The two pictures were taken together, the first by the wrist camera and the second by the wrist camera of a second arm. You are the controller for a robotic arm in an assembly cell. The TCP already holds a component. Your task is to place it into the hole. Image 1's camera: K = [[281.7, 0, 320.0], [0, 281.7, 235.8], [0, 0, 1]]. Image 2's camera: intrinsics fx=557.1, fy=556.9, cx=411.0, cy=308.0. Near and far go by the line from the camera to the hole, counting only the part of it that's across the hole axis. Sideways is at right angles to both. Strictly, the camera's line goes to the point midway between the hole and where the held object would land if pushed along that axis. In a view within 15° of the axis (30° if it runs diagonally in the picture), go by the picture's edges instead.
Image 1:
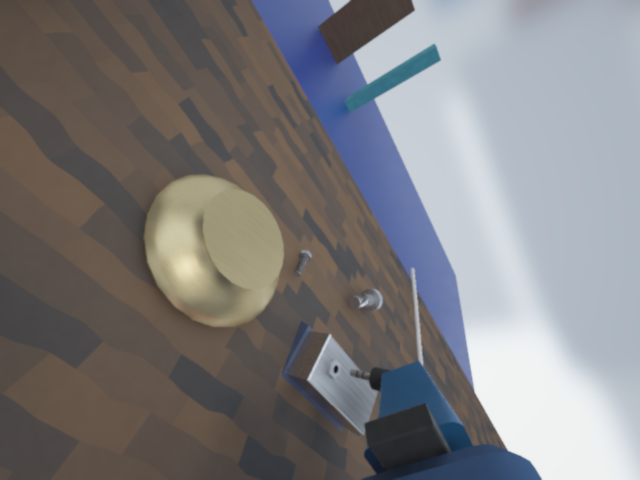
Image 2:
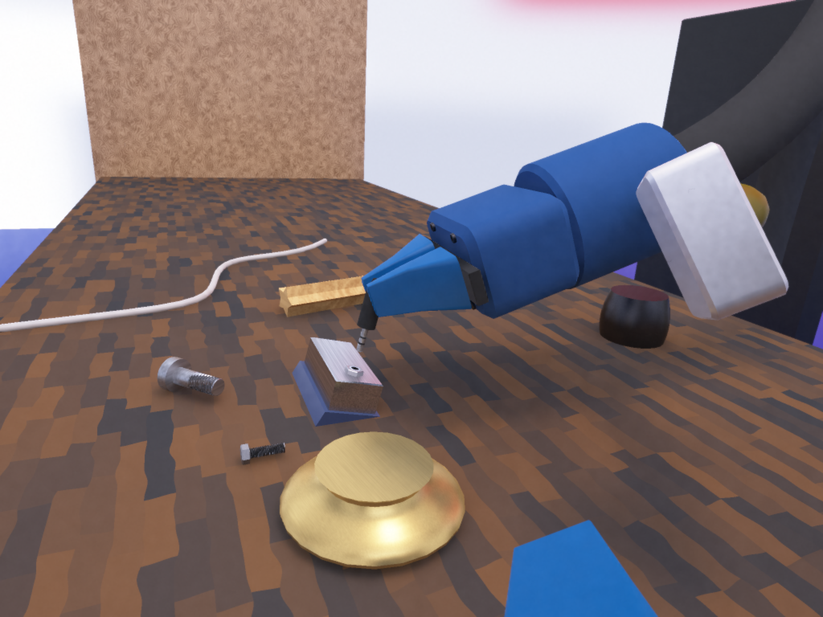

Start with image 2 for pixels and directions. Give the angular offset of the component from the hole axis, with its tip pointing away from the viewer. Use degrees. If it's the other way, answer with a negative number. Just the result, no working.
0
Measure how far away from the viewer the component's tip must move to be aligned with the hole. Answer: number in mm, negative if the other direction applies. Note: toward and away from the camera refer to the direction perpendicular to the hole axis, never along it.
0.1
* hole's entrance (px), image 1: (335, 369)
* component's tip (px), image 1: (351, 372)
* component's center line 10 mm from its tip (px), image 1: (367, 376)
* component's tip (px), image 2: (359, 351)
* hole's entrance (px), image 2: (354, 368)
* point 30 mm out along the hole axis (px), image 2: (369, 316)
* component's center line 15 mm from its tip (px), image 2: (366, 324)
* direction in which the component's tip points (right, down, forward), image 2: [-0.28, 0.94, 0.22]
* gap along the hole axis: 10.0 mm
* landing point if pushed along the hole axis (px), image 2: (354, 368)
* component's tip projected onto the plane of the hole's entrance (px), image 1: (336, 368)
